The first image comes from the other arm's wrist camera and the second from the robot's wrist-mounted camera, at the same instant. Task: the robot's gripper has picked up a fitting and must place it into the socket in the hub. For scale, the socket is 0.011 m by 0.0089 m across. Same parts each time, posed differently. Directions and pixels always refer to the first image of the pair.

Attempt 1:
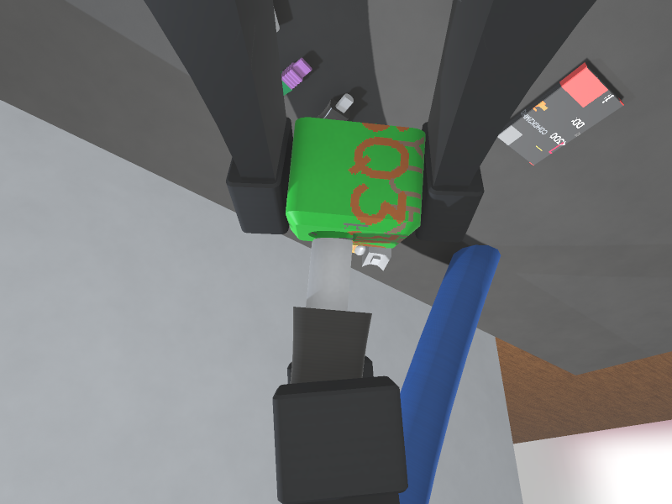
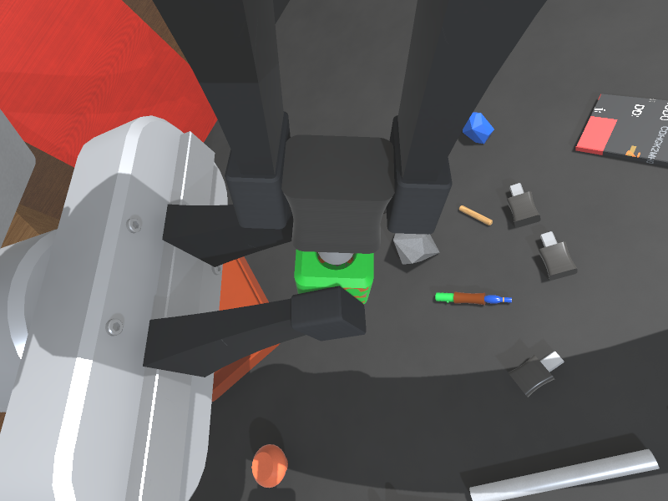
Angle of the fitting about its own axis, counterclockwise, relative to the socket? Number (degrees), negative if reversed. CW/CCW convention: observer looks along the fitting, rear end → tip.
0
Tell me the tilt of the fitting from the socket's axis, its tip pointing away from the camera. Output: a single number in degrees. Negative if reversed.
0

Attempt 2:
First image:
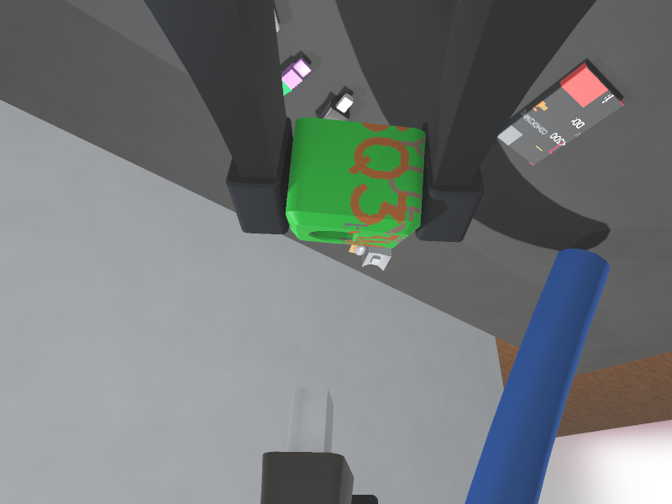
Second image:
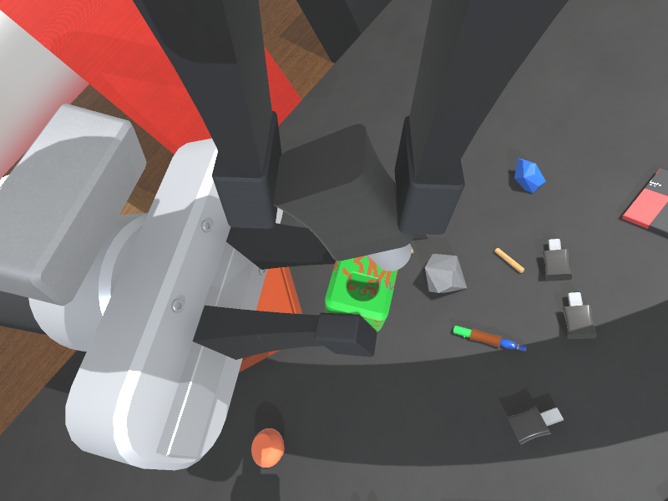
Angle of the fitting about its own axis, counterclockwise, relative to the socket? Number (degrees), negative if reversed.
13
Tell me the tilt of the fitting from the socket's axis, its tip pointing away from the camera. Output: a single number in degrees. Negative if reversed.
32

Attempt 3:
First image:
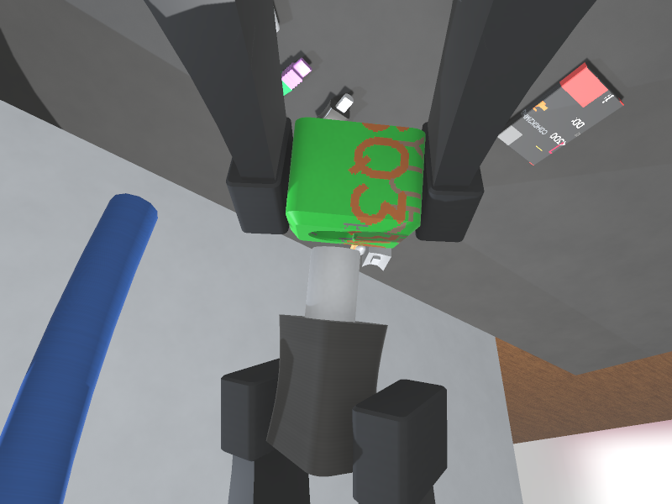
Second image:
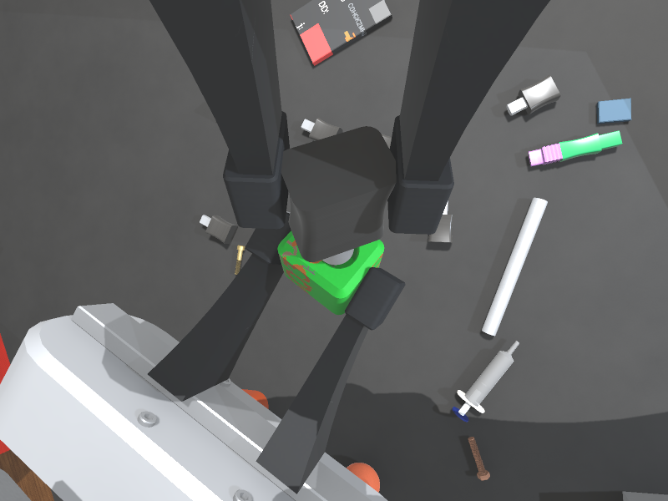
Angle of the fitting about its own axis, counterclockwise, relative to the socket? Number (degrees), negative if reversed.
-30
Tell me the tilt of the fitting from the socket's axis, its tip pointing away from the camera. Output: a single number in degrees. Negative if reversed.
0

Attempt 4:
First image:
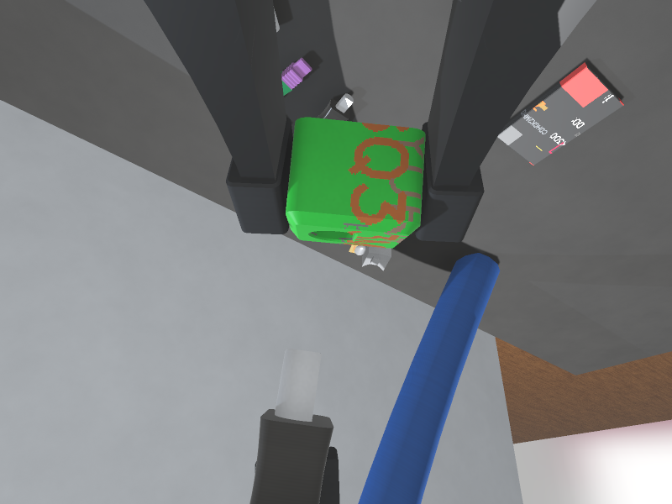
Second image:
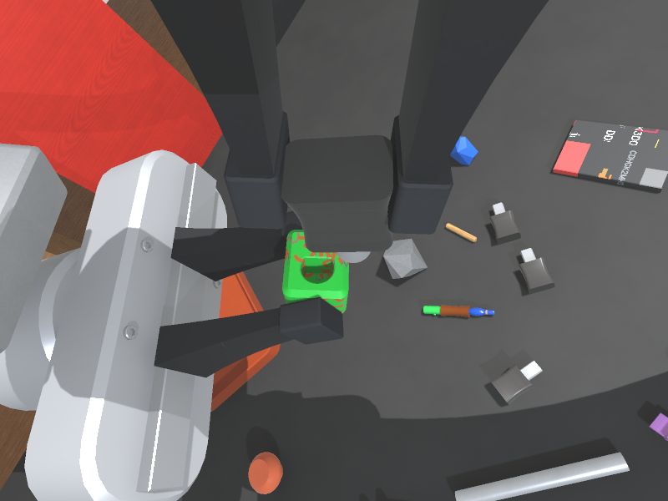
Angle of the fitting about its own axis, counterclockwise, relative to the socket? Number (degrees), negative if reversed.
0
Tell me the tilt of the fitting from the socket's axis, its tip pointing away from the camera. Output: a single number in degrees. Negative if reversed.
8
